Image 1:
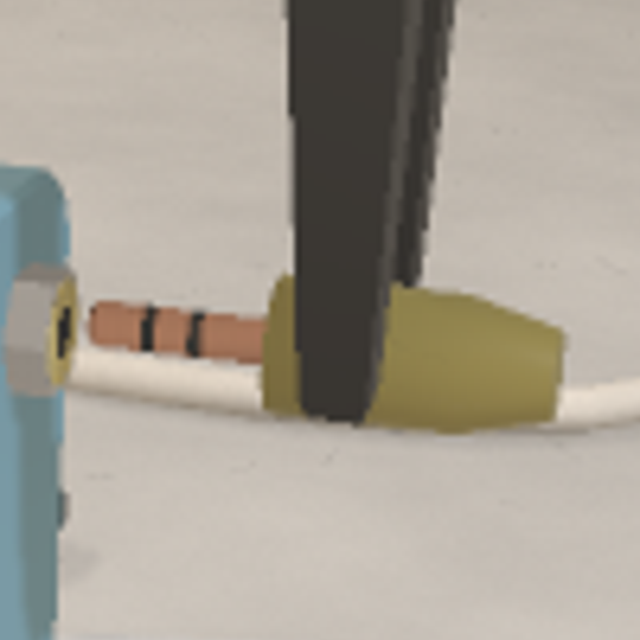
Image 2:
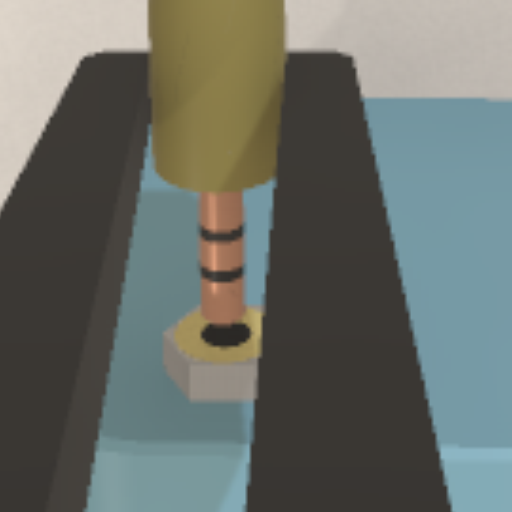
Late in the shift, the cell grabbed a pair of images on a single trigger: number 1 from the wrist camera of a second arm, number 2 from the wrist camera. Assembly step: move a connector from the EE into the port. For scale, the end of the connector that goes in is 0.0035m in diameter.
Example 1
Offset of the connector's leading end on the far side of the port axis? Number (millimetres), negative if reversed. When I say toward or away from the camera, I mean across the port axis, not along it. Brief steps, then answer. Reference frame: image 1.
Image 1: tip at [91, 322], port at [63, 332]
Image 2: tip at [223, 317], port at [226, 334]
Let g be the gap along the axis, d the offset away from image 1's camera, and s the offset downward in image 1
s ≈ -1.0 mm
In image 1 it looks 2.0 mm out along the axis: 0.97 g + 0.25 d = 2.0
In image 2 it looks -0.2 mm across the axis (right is positive): -0.92 d + 0.39 s = -0.2
Solving: g = 2.1 mm, d = -0.2 mm
Answer: -0.2

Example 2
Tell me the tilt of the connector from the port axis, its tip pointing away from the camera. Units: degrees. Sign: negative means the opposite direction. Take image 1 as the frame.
0

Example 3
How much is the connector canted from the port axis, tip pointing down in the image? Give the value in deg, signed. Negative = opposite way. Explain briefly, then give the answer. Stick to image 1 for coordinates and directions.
Tip at [91, 322]
30 mm back along its center line: [491, 368]
If it were straight, that would be at [491, 368]
The difference has a component of 0.0 px up in the image
At about 13.87 px/mm, that's 0.0 / 13.87 = 0.0 mm
Its back end leans asin(0.0 / 30) = 0° that way
Answer: 0
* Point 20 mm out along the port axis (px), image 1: [326, 362]
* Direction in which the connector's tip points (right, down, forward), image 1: [-0.95, -0.11, 0.29]
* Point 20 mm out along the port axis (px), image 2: [221, 109]
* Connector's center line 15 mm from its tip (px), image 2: [219, 148]
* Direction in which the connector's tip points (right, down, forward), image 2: [0.00, 0.95, 0.31]
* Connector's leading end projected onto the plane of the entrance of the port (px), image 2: [224, 340]
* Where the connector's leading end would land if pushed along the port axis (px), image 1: [63, 319]

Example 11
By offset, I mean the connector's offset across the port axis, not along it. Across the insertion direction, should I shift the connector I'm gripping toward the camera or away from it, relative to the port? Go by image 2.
I should shift it away from the camera.

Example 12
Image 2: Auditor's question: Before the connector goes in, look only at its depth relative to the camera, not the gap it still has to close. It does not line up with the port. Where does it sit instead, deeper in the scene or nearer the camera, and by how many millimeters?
Nearer the camera, 1.0 mm
